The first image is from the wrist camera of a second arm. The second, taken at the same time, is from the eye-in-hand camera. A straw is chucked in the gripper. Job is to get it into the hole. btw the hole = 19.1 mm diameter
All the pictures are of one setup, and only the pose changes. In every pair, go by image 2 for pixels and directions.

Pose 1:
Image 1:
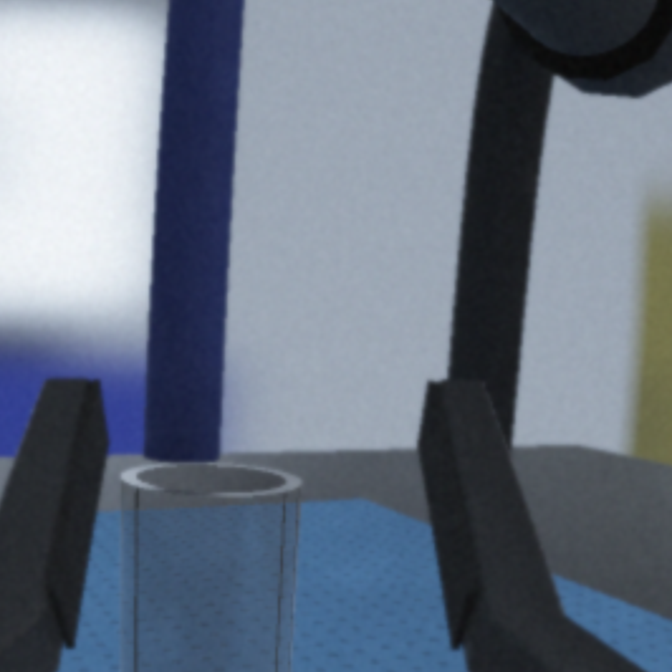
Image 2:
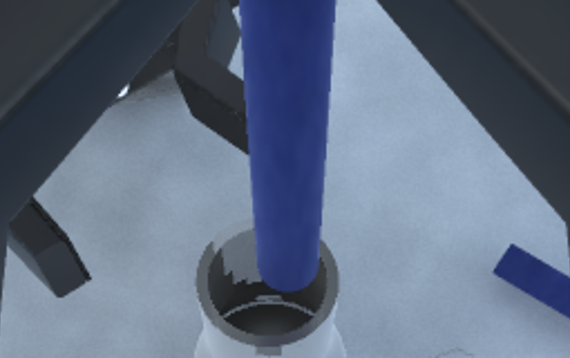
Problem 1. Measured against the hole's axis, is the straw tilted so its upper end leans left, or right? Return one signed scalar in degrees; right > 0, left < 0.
0

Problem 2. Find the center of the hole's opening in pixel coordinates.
[267, 280]

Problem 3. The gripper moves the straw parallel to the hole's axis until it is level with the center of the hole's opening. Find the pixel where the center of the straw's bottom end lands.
[287, 268]

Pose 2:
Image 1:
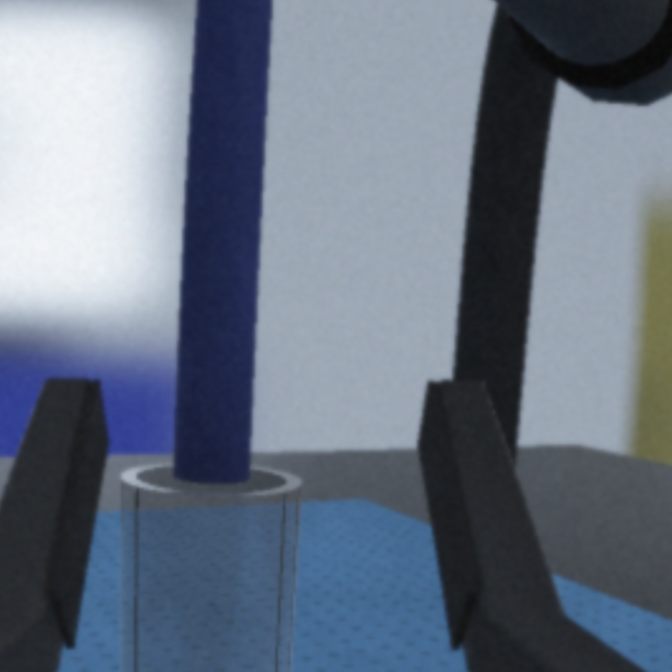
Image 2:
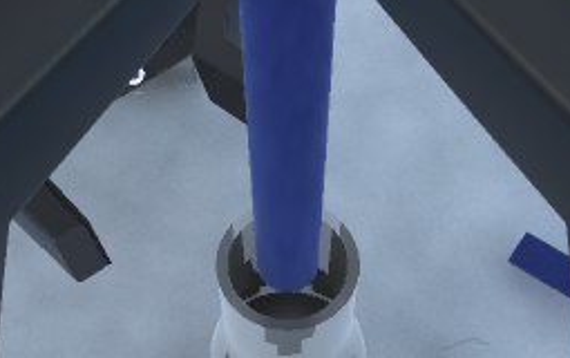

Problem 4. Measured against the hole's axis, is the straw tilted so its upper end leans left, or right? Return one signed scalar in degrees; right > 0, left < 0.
0

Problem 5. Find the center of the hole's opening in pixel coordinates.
[287, 264]

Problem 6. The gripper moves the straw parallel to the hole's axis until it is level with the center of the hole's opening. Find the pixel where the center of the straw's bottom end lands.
[287, 264]
